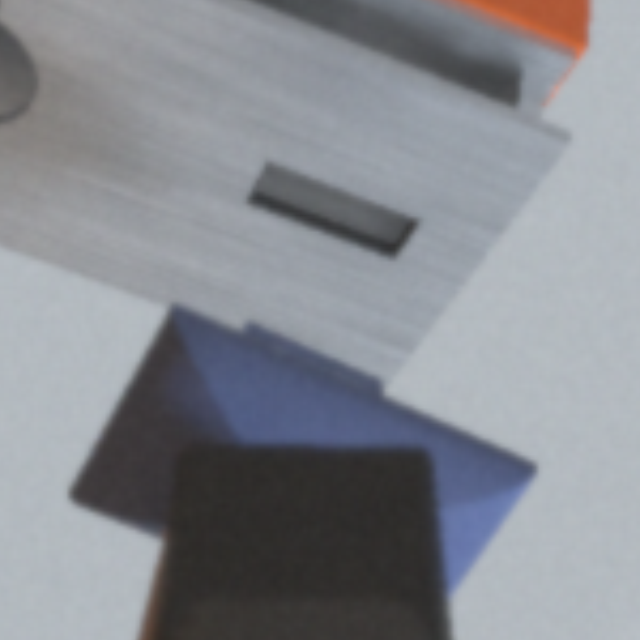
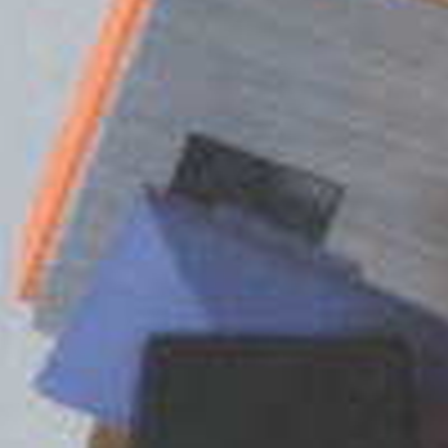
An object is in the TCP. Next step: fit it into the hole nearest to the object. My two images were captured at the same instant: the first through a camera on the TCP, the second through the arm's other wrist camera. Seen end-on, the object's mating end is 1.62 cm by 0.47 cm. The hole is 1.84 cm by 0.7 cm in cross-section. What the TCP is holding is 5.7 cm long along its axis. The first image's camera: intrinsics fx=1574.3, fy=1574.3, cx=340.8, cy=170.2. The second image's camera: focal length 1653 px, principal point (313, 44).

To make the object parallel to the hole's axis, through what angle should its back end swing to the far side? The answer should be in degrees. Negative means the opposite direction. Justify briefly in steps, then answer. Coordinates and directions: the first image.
If it were straight, the object would be seen about 53° from end-on
It's seen about 32° from end-on
Its back end leans 53 - 32 = 21° to the near side, so its tip points to the far side
So: 21
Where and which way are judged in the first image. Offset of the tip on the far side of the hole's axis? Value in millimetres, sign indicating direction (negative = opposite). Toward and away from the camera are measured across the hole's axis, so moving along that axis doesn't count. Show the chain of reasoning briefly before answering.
The first image: tip at (304, 365), hole at (332, 211)
The second image: tip at (281, 249), hole at (256, 191)
Let g be the gap along the axis, d the offset away from the first image's camera, and s the offset to the right in the first image
s ≈ 0.4 mm
In the first image it looks 16.6 mm out along the axis: 0.73 g + 0.68 d = 16.6
In the second image it looks 6.2 mm out along the axis: 0.22 g - 0.71 d - 0.68 s = 6.2
Solving: g = 24.2 mm, d = -1.6 mm
So: -1.6
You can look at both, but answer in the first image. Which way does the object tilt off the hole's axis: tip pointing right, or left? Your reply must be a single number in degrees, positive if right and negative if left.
-5
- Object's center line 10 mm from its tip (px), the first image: (303, 419)
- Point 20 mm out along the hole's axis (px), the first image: (305, 344)
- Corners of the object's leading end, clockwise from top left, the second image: (222, 202), (358, 263), (337, 296), (203, 236)
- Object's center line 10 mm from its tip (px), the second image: (280, 306)
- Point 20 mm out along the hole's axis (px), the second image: (281, 224)
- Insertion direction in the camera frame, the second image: [-0.16, -0.09, 0.98]
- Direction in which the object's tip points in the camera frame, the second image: [-0.01, -0.42, 0.91]
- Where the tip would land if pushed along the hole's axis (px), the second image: (250, 206)
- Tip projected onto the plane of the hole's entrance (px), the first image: (338, 202)
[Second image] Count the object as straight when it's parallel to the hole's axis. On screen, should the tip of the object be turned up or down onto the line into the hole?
down
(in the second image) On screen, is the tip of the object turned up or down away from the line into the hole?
up
